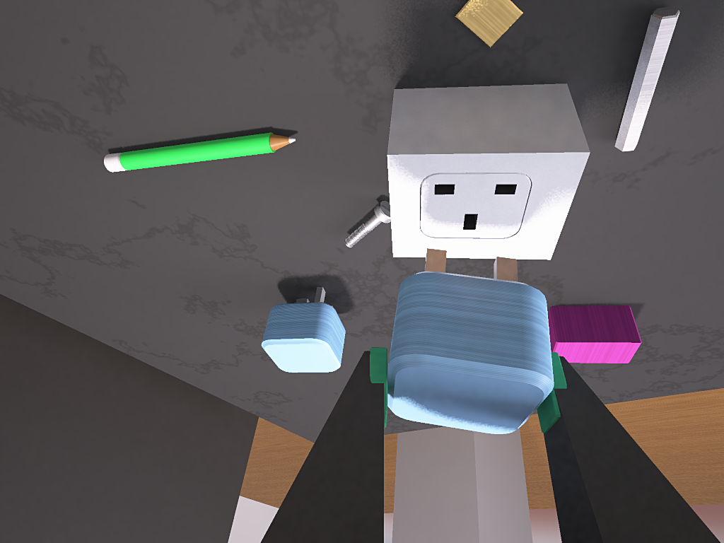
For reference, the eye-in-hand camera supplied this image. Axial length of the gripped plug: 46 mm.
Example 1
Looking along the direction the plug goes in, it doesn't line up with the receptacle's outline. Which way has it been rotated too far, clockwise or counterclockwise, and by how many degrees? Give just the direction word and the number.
clockwise 5

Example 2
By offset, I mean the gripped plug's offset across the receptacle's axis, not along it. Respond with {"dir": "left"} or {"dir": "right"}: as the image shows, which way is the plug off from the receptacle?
{"dir": "left"}

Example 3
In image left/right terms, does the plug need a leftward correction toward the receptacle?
No

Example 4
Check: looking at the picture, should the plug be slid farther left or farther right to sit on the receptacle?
Farther right

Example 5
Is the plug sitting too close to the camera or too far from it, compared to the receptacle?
Too close

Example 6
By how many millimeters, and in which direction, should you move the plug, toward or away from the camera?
1.1 mm away from the camera

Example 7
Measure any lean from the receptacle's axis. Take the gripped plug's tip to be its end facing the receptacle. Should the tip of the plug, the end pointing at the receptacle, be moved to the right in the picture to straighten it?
No

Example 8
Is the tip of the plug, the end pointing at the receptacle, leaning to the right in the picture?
Yes

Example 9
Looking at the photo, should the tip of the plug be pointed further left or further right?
It should be pointed further left.
